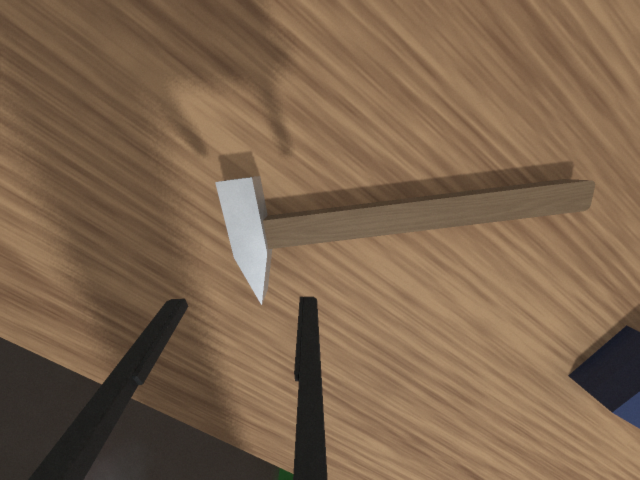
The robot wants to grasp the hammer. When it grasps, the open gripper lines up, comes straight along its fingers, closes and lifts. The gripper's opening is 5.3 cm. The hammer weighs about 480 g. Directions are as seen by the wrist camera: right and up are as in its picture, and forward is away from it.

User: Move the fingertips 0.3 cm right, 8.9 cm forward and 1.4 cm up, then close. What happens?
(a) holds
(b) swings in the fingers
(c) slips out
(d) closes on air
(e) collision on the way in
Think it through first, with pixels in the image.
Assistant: Open fingertips: [249, 258] and [311, 257]
Their height above the table: 0.9 cm
Way in: a finger hits the hammer at [243, 273].
Answer: e
